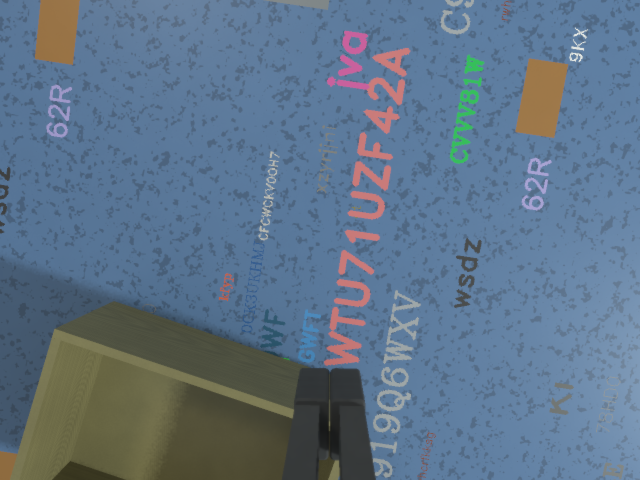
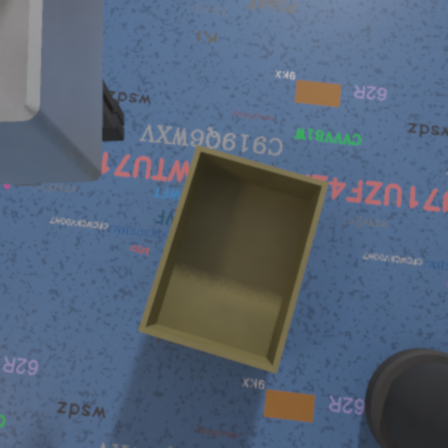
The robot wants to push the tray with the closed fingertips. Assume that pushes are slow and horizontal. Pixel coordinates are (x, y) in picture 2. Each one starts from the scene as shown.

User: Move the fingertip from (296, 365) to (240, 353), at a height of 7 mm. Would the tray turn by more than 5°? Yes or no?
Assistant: Yes

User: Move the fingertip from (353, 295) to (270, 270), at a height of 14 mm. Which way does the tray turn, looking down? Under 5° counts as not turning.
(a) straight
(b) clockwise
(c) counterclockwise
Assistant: a

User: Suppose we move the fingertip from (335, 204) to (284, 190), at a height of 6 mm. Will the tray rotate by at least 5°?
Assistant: Yes.

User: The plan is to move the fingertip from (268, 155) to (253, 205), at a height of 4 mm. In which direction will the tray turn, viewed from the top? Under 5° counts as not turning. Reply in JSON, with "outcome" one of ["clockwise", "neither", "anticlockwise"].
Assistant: {"outcome": "neither"}

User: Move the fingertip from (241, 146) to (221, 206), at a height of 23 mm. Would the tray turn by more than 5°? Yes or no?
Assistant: Yes

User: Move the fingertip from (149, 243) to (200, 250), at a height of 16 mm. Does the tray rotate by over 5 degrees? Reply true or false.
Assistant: false
